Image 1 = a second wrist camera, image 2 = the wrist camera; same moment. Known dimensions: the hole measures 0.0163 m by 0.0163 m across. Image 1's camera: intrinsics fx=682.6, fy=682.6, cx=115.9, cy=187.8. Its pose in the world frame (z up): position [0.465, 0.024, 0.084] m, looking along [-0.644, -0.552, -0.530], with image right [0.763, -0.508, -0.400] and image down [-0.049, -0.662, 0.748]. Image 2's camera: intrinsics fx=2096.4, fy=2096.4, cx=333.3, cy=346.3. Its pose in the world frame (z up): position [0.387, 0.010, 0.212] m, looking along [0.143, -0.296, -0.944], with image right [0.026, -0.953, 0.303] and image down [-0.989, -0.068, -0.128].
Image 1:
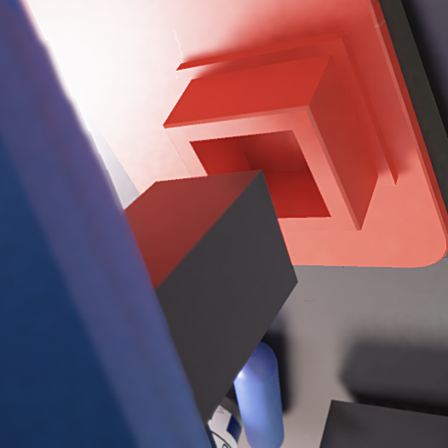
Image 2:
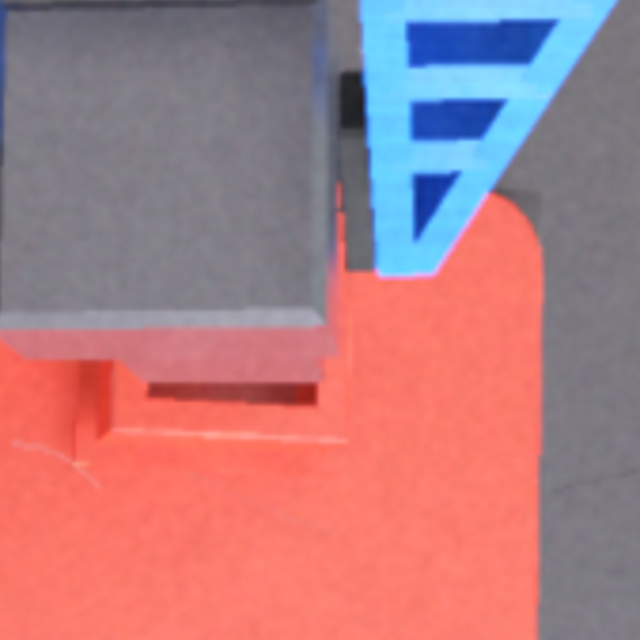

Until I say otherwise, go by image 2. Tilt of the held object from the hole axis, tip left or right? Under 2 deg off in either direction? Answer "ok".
right

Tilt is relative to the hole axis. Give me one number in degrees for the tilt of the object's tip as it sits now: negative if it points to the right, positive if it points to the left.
-16°

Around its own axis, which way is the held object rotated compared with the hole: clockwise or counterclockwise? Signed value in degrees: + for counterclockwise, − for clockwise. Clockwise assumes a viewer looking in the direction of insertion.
+1

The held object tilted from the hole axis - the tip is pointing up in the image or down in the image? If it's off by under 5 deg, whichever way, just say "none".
none

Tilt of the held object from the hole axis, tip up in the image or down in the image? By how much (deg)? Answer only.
1 deg down

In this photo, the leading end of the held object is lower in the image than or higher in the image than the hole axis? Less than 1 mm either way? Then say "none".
none
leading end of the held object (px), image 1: (224, 230)
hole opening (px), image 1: (259, 178)
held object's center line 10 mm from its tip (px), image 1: (189, 271)
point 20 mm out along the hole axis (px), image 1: (208, 286)
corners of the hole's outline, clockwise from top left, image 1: (188, 141), (292, 129), (331, 217), (231, 219)
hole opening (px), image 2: (235, 317)
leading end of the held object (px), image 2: (234, 292)
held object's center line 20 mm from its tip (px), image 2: (207, 245)
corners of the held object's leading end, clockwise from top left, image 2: (145, 204), (325, 202), (325, 381), (143, 383)
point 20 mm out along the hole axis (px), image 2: (277, 283)
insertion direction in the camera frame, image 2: [-0.22, 0.13, 0.97]
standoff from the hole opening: 12.4 mm
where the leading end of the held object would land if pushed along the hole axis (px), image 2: (211, 313)
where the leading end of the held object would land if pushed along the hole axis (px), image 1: (255, 166)
